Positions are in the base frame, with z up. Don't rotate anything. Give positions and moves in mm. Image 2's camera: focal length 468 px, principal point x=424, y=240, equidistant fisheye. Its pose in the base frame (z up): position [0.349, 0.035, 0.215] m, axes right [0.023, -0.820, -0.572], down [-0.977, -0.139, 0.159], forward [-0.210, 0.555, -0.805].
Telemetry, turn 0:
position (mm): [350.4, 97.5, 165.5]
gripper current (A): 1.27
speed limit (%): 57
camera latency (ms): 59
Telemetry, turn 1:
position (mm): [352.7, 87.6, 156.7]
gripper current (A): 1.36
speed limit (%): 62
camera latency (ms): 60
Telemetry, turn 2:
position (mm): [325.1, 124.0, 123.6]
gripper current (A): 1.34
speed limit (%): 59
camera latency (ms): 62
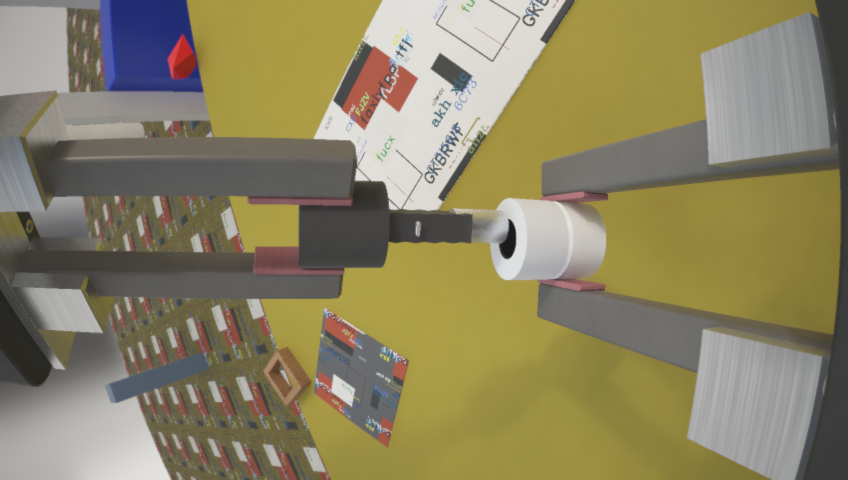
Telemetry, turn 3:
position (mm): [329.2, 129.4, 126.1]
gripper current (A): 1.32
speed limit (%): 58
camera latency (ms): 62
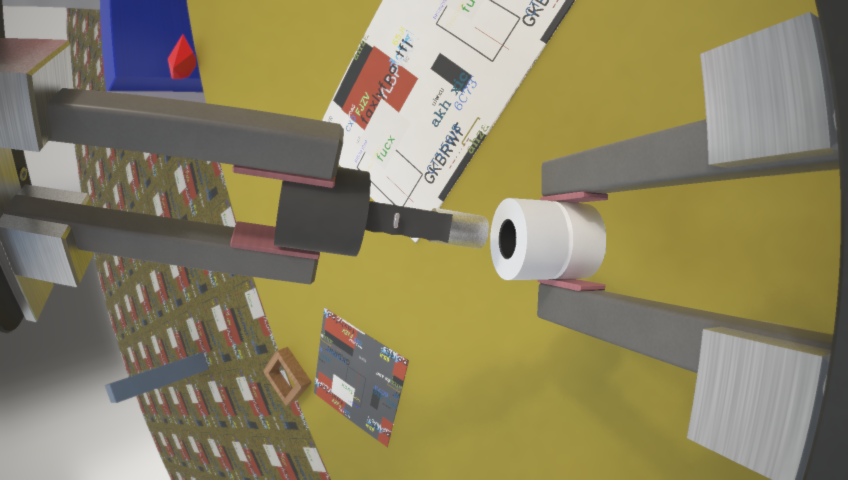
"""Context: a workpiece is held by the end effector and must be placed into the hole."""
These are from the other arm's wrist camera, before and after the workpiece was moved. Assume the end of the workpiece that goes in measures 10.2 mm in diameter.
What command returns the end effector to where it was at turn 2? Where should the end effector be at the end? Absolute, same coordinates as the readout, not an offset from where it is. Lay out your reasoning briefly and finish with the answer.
Now at [329.2, 129.4, 126.1]
Move by [-4.1, -5.4, -2.5]
x: 329.2 - 4.1 = 325.1
y: 129.4 - 5.4 = 124.0
z: 126.1 - 2.5 = 123.6
Answer: [325.1, 124.0, 123.6]
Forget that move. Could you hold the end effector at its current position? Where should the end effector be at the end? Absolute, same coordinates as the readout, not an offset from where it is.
[329.2, 129.4, 126.1]
